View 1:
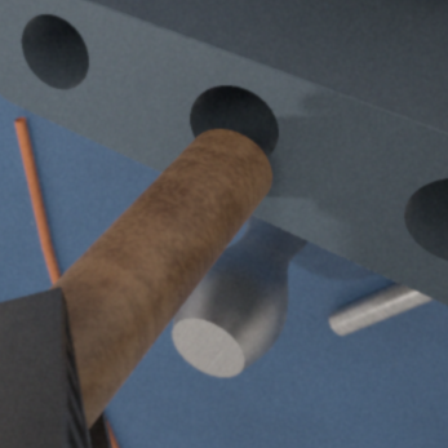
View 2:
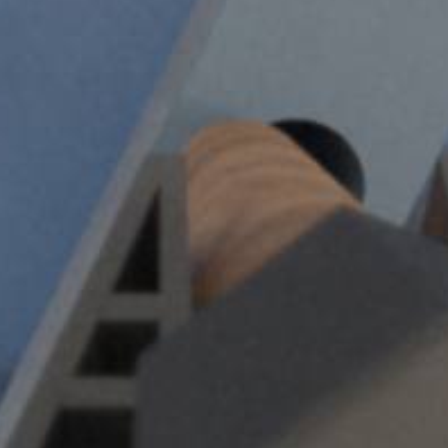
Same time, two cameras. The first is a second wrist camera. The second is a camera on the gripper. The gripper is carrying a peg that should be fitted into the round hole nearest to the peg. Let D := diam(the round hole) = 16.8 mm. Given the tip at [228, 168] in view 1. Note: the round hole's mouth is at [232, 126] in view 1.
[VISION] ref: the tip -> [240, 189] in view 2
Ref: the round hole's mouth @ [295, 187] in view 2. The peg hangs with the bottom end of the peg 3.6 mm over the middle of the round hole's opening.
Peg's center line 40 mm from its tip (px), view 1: [113, 302]
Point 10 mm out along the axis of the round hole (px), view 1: [211, 153]
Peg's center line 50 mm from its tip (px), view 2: [292, 291]
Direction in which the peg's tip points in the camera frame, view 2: [0.00, -0.03, 1.00]
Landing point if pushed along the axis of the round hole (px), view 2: [238, 183]
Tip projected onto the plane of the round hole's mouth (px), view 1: [235, 158]
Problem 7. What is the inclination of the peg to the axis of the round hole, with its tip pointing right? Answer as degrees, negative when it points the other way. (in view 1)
+2
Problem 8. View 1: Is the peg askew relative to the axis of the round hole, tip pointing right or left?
Right
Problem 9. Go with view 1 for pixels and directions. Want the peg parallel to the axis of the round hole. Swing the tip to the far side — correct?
Yes
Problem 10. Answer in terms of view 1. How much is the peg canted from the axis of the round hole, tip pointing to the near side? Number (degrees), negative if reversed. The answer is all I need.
+2
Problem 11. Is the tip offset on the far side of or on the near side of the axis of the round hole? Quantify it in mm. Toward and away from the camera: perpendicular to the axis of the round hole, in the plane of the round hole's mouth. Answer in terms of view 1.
Far side, 5.5 mm
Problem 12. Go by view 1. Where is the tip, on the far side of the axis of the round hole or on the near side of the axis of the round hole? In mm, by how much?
Far side, 5.5 mm
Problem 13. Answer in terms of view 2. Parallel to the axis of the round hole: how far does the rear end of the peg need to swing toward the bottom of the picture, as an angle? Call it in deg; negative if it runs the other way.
+3
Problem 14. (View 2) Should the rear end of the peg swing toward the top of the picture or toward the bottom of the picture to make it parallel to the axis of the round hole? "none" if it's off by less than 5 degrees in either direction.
none
